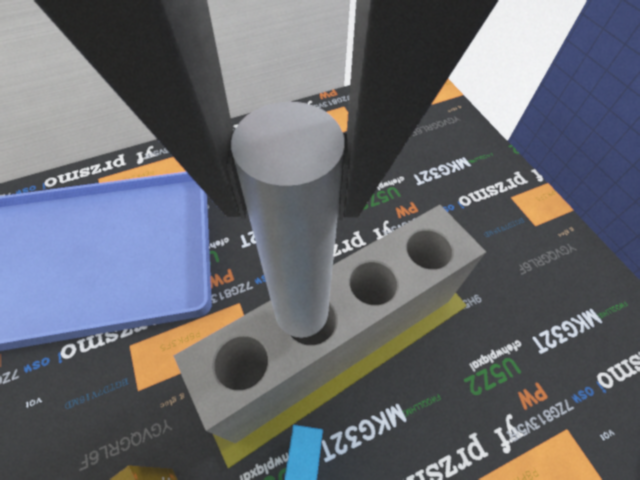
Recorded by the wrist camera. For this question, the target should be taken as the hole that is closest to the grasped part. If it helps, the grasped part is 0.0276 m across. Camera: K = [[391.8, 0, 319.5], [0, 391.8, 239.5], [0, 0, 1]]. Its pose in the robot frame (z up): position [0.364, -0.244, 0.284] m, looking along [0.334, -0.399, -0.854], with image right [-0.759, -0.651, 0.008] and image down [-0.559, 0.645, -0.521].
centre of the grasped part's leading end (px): (301, 311)
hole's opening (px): (310, 320)
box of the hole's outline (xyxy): [285, 296, 336, 345]
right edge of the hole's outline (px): (336, 318)
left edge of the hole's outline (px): (285, 321)
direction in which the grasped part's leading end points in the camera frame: [-0.01, 0.50, 0.87]
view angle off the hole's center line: 20 degrees
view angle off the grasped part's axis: 20 degrees
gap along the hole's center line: 13.7 mm
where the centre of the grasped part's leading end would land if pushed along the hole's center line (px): (302, 320)
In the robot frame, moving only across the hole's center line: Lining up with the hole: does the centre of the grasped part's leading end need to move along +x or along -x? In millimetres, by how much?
3.5 mm -x
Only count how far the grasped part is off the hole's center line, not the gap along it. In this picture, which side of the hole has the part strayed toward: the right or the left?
It has strayed toward the left.
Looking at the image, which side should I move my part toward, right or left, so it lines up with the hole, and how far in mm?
Right, 4.7 mm
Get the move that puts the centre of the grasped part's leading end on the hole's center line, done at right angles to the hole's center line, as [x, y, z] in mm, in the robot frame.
[-3.5, -3.1, 0.0]
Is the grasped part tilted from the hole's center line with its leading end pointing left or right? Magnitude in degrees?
0 degrees
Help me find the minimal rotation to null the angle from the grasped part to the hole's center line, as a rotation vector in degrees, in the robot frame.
[1, 1, 0]
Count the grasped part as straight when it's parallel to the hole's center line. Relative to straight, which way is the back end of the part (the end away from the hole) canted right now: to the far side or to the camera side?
Camera side
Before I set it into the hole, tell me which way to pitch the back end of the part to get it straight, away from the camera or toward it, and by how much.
Away from the camera by 2°
